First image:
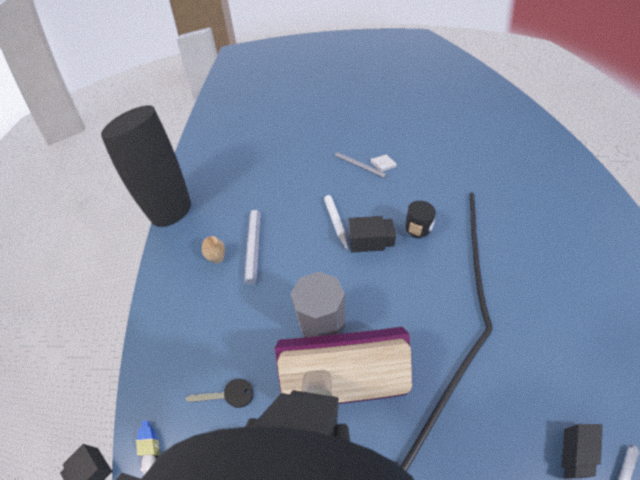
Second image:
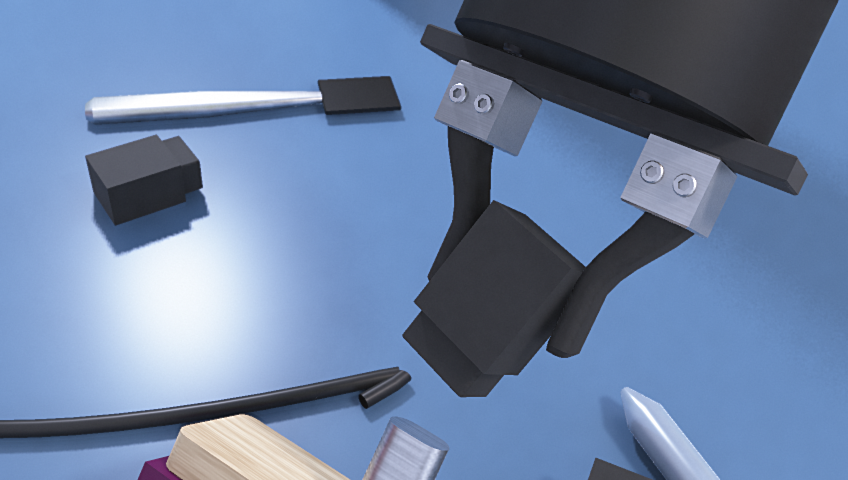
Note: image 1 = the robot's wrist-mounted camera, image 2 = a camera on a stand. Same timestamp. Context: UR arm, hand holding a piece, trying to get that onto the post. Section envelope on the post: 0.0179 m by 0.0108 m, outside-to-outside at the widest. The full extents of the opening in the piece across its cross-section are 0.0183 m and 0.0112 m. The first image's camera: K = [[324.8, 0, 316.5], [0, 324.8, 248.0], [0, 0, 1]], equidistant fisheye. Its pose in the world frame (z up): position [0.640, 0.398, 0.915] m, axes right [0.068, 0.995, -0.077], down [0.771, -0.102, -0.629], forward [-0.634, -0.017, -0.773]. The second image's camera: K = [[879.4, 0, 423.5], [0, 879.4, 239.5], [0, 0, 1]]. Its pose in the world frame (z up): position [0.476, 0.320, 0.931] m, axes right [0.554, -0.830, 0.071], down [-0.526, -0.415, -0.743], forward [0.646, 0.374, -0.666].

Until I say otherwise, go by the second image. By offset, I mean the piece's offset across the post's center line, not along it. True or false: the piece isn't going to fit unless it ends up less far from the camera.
False

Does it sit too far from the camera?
No.

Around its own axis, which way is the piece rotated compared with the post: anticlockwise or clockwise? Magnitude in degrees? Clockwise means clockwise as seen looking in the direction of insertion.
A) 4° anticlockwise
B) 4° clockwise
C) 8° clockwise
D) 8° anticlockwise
C

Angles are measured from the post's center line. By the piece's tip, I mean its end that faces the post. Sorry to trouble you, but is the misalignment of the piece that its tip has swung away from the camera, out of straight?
Yes

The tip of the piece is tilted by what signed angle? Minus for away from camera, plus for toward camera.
-5°

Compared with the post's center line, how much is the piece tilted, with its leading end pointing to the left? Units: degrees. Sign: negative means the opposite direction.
14

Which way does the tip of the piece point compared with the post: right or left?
Left
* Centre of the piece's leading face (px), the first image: (314, 407)
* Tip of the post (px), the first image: (316, 398)
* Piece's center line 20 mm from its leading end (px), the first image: (301, 428)
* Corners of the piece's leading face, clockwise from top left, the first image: (291, 389), (339, 396), (337, 424), (291, 416)
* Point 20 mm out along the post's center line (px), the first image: (315, 415)
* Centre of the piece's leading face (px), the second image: (443, 366)
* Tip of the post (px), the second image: (419, 433)
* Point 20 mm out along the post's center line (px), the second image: (450, 365)
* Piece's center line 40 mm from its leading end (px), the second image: (541, 246)
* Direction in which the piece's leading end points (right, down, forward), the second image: [-0.60, 0.77, 0.20]
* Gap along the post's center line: 20.2 mm
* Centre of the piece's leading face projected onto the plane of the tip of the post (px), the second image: (412, 435)
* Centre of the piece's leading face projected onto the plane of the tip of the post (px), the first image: (315, 390)
